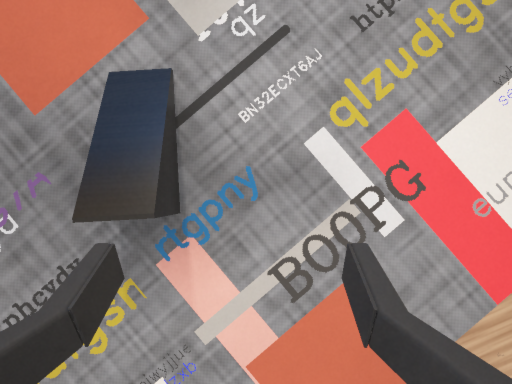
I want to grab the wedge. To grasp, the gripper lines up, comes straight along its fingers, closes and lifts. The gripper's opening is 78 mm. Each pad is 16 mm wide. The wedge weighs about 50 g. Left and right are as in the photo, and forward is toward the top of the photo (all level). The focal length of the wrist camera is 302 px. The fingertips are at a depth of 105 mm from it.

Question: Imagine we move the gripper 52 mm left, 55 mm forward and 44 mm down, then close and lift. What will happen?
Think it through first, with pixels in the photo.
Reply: Open fingertips: [58, 132] and [213, 131]
Their height above the table: 11 mm
Way in: clear.
The fingers overlap it by 27 mm from their tips.
Width at the pads: 33 mm
Once gripped, the pads press on it head-on.
Weight: about 50 g
Center of mass: [136, 160]
The pads can hold that.
Answer: It's held firmly, and lifts cleanly.
